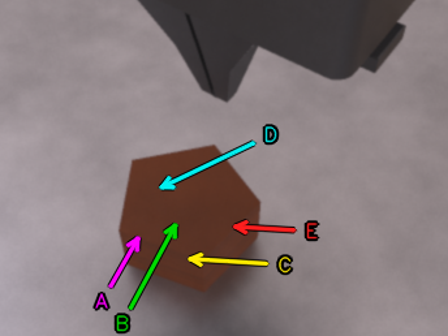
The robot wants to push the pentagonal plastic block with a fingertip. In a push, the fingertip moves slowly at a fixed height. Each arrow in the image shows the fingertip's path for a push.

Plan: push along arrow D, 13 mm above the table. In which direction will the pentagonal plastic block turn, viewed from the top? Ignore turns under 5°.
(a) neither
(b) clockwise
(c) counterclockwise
c
